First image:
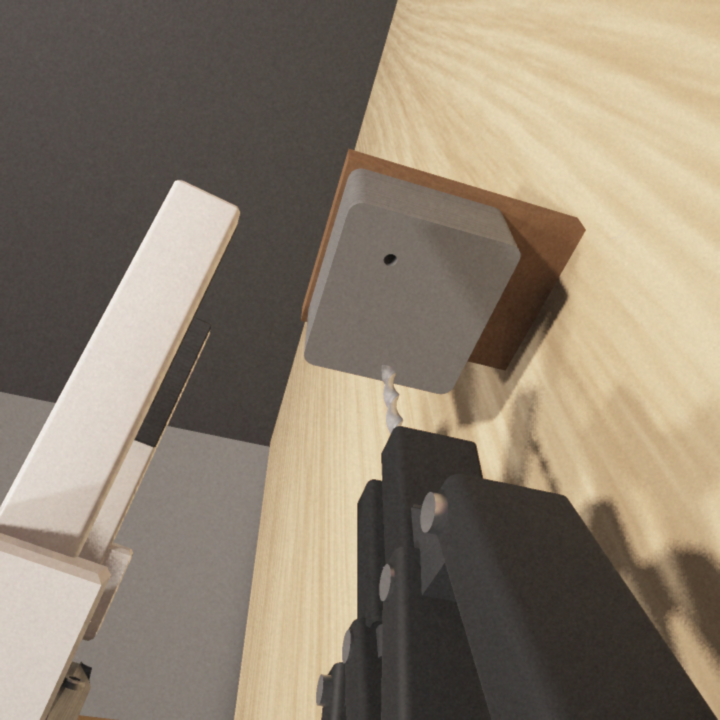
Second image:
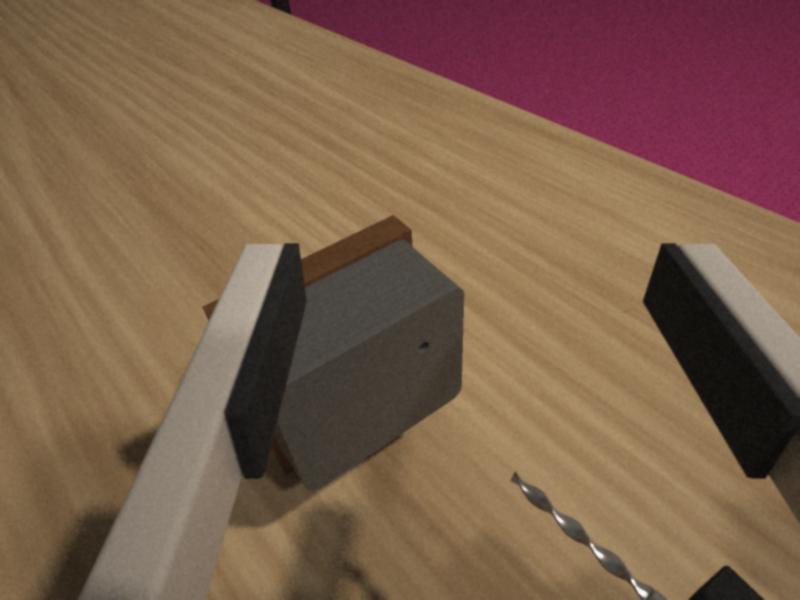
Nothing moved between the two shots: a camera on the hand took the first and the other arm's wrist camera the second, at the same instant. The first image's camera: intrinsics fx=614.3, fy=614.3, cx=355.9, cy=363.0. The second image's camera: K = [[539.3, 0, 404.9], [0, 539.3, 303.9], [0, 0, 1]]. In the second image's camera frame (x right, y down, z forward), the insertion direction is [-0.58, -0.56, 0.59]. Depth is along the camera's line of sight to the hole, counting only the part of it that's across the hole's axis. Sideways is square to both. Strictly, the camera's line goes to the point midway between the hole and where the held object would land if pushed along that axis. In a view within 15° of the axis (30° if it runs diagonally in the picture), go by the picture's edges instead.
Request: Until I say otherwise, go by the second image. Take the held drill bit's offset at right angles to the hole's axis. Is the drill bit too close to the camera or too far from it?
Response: Too close
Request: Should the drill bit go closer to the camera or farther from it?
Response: Farther
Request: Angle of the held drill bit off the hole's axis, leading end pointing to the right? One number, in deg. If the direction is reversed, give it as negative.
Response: -6
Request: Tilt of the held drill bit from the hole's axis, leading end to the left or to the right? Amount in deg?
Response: left, 6°
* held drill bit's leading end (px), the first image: (388, 368)
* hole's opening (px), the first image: (390, 260)
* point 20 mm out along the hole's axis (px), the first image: (394, 299)
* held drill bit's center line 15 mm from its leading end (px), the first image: (393, 408)
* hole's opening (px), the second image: (423, 347)
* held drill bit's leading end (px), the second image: (513, 476)
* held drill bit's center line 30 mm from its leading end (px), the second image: (644, 591)
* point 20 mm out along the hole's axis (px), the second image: (474, 399)
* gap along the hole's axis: 39.6 mm
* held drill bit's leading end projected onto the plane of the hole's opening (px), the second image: (403, 358)
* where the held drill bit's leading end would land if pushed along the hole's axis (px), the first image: (381, 279)
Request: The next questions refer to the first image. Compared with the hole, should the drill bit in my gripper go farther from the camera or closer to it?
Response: It should go closer to the camera.
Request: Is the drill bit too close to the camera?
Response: No.
